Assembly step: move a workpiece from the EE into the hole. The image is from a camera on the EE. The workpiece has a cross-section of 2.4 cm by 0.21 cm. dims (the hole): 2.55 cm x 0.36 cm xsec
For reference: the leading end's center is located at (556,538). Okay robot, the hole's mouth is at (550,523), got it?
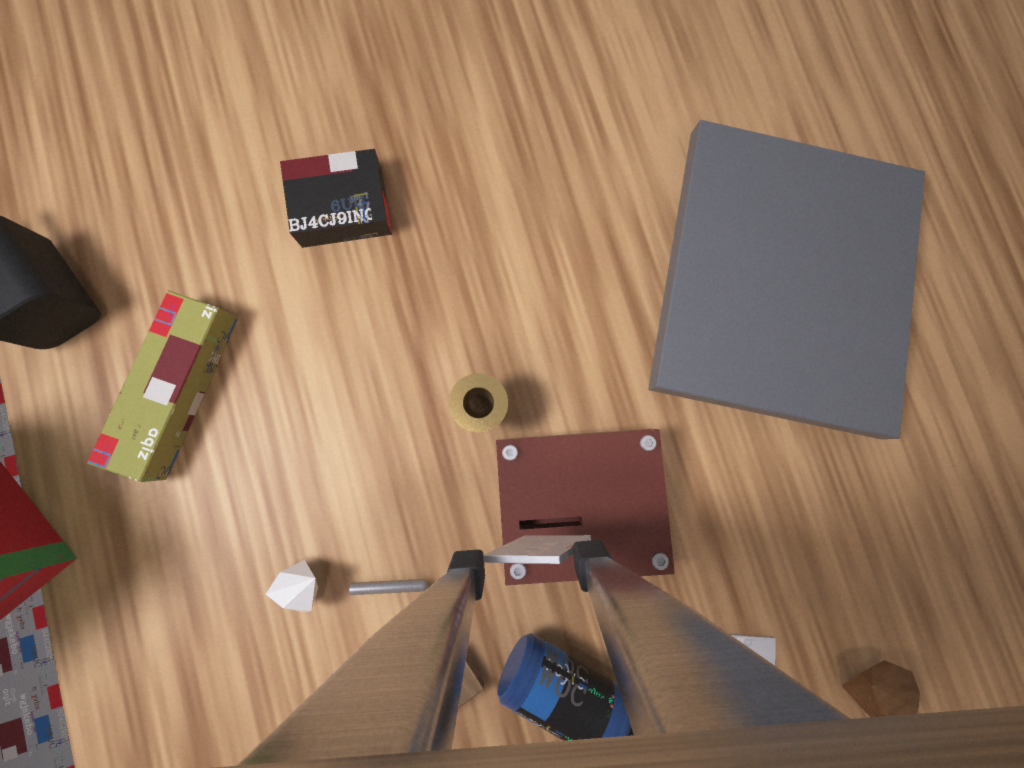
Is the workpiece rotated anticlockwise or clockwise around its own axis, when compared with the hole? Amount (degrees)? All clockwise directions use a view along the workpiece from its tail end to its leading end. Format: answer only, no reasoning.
Anticlockwise, 1 degree

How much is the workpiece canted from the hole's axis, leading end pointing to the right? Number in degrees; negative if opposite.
23

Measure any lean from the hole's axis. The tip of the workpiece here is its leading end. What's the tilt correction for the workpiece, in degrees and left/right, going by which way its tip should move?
23° left

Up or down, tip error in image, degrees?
Up 2°

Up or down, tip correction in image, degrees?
Down 2°

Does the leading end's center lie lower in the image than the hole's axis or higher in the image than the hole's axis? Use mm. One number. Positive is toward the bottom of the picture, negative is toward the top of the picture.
1
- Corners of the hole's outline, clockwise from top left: (518,520), (581,516), (582,525), (519,529)
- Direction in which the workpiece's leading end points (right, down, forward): [0.41, 0.08, 0.91]

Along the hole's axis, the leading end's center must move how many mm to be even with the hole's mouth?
Can't tell exactly from nearly end-on: roughly 25 to 48 mm. A look from the side would help.
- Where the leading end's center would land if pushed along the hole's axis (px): (551,524)
